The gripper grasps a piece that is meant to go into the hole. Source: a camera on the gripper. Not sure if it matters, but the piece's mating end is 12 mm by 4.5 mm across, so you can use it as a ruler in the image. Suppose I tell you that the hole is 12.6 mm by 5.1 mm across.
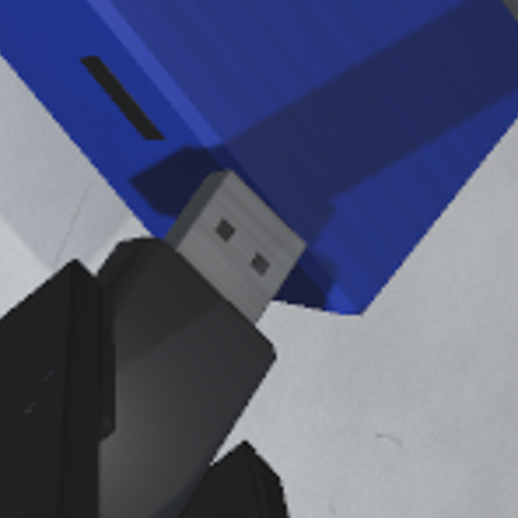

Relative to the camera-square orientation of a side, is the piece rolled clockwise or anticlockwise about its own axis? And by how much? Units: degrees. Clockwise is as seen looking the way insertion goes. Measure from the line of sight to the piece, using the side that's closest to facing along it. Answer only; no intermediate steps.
clockwise, 23.3°
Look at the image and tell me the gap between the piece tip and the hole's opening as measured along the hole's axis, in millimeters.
0.8 mm
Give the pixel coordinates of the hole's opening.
[122, 98]
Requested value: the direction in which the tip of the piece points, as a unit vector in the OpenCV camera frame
[0.57, -0.69, 0.45]
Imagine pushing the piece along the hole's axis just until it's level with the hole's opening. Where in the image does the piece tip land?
[262, 203]
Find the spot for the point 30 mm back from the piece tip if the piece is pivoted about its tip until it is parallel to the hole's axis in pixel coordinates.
[73, 424]
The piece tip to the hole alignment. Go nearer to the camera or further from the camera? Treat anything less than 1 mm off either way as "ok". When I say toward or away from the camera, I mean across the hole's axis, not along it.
further
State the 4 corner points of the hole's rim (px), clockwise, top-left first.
[77, 57], [98, 55], [167, 140], [144, 139]
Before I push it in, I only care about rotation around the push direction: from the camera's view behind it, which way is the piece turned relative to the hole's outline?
Counterclockwise
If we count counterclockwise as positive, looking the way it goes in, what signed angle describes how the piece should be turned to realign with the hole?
-7.2°
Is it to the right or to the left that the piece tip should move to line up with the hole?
left
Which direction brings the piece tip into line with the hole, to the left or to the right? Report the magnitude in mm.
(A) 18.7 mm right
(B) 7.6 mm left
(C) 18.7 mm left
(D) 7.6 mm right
C
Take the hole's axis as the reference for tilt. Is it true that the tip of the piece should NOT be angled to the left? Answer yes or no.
yes
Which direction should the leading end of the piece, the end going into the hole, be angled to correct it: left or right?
right
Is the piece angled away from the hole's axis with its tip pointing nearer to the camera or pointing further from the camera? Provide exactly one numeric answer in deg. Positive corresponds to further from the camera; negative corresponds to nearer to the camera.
5.6
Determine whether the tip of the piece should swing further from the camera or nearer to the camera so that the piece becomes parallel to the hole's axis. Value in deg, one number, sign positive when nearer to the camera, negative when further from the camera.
5.6
